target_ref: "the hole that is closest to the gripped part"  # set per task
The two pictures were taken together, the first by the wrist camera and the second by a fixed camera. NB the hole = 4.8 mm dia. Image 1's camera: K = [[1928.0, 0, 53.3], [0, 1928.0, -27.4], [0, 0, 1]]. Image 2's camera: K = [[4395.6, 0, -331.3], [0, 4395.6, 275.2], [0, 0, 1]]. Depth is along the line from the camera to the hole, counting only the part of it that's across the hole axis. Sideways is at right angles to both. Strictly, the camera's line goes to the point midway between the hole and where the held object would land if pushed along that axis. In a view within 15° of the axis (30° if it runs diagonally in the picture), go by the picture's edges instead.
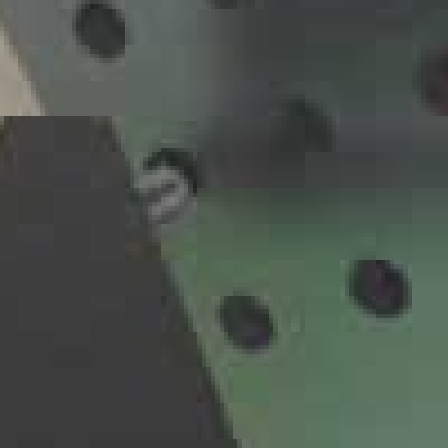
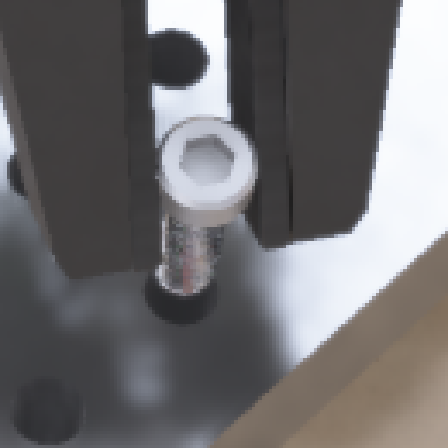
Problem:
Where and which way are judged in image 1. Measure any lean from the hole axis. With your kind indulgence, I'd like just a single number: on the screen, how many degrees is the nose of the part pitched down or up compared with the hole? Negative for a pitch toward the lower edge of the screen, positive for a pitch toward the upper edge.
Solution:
-8°
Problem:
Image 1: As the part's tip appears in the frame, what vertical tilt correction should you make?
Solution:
Tip tilted up
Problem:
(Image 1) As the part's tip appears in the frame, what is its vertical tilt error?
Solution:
Tip tilted down
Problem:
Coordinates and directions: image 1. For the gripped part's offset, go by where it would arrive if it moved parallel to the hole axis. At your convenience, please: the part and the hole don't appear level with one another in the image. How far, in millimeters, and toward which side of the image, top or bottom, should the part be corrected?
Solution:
Toward the top, 0.8 mm
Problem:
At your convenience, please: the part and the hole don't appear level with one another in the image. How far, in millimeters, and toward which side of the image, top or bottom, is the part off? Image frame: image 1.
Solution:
Toward the bottom, 0.8 mm
